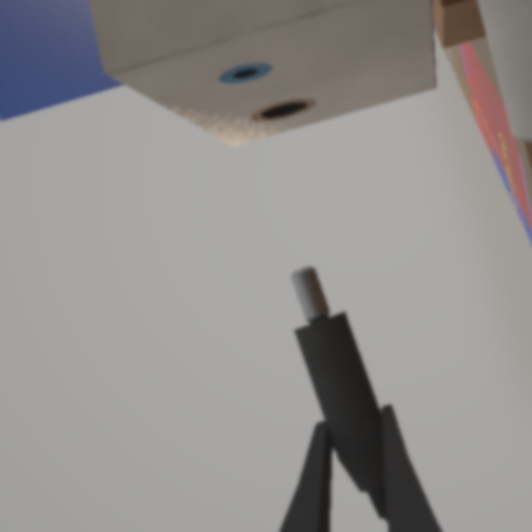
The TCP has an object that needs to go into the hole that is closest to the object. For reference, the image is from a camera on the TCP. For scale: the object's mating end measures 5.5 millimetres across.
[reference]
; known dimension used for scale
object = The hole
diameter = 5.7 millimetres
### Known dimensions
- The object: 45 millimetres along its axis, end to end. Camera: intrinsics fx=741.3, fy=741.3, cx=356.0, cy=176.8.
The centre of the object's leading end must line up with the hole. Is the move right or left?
left
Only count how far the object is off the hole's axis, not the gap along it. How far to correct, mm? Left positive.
1.6 mm
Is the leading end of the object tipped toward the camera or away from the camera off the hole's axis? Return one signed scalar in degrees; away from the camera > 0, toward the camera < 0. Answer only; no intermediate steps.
1
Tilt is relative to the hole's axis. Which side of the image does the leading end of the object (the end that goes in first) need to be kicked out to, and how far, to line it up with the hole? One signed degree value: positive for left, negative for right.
-5°
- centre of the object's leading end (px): (301, 269)
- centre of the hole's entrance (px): (245, 73)
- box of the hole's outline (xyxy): [232, 68, 258, 78]
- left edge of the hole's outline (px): (232, 76)
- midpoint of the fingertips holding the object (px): (357, 421)
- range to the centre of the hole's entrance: 16.3 cm
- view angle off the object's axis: 86°
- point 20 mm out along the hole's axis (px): (267, 162)
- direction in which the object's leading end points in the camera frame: [-0.34, -0.93, 0.16]
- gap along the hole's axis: 43.5 mm
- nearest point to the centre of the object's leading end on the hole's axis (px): (294, 271)
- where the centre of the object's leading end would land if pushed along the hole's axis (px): (252, 71)
